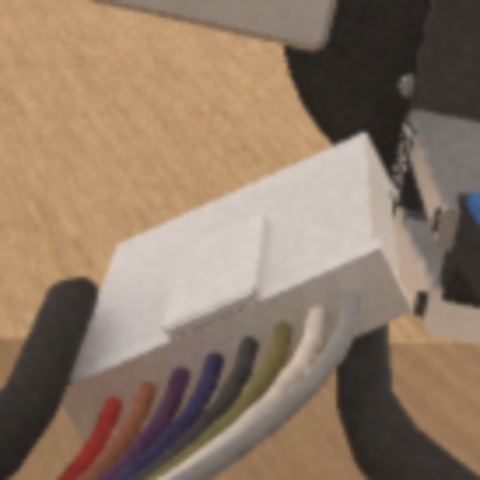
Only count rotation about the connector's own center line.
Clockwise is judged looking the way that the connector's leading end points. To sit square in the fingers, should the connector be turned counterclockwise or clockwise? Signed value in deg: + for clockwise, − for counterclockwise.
+26
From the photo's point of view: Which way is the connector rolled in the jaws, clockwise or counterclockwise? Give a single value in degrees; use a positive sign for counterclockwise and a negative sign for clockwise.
+26
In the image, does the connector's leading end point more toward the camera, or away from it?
Away
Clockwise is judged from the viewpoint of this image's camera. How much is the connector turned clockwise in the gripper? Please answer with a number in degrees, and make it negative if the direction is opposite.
-26
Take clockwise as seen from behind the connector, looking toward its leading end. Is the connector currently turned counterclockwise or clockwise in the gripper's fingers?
Counterclockwise
